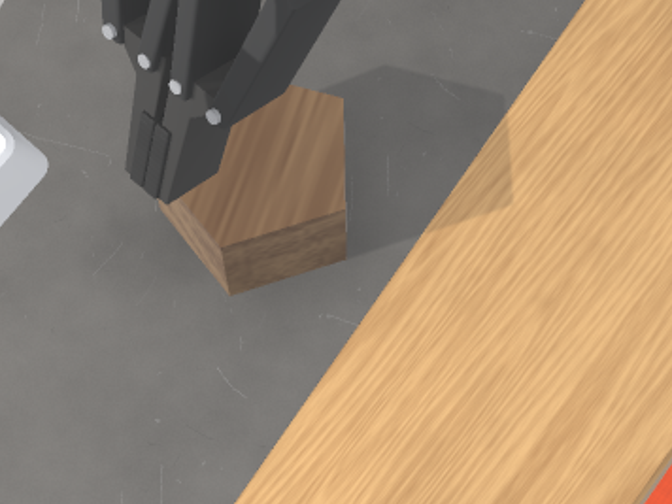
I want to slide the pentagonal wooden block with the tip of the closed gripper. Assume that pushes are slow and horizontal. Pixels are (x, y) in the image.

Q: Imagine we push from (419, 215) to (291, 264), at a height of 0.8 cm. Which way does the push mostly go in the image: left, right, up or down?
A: left

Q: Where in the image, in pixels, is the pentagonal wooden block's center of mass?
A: (259, 181)

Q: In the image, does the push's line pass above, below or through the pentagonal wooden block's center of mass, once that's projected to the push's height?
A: Below it

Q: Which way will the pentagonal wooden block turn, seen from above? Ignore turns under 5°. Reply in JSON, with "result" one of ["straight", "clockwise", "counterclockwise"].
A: {"result": "clockwise"}
